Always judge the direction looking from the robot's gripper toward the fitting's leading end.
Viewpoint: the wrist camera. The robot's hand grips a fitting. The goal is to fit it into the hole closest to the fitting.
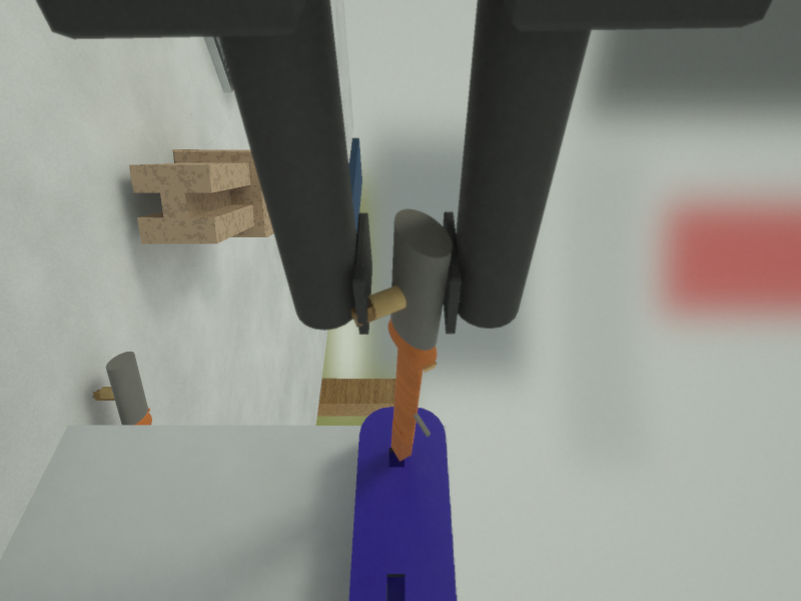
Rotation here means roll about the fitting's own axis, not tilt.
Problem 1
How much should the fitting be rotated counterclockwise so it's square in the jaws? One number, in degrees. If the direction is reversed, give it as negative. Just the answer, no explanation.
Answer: -30
